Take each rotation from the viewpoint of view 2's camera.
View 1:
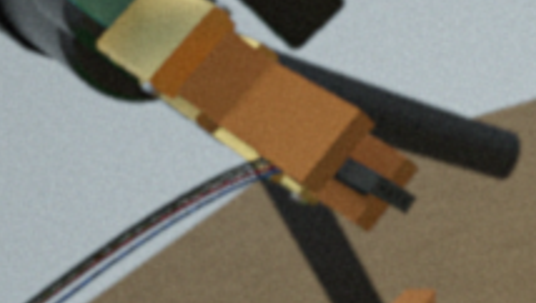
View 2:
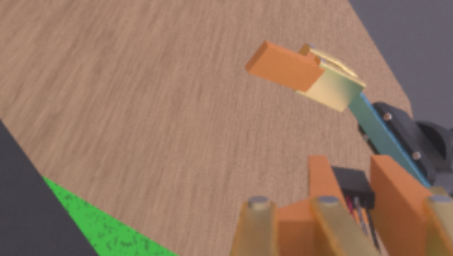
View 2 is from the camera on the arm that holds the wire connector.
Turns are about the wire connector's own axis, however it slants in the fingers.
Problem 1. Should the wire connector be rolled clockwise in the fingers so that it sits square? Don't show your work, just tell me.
No
